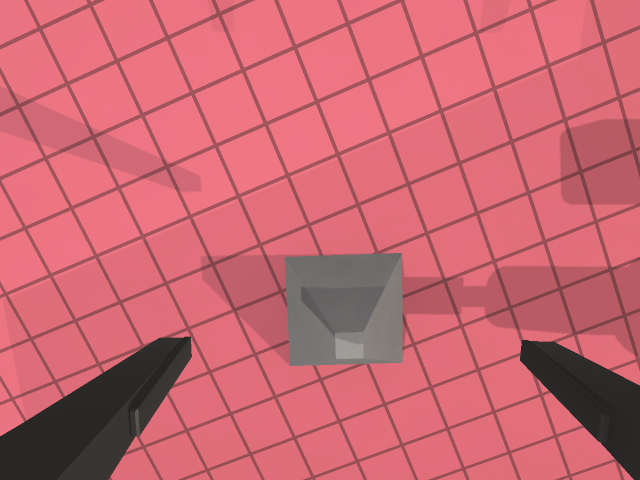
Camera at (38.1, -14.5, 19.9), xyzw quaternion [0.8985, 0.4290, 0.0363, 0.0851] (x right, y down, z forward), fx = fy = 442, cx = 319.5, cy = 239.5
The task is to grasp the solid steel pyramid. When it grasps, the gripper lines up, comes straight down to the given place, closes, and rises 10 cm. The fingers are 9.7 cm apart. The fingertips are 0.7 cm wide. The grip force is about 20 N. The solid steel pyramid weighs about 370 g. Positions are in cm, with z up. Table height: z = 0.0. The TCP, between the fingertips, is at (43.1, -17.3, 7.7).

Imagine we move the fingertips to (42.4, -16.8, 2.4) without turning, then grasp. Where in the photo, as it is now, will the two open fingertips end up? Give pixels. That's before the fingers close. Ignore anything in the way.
(228, 272) and (464, 274)

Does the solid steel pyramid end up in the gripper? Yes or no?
No

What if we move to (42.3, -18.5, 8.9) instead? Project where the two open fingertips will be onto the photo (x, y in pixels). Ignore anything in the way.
(126, 373) and (487, 377)

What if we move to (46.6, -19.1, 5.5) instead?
(237, 423) and (506, 426)
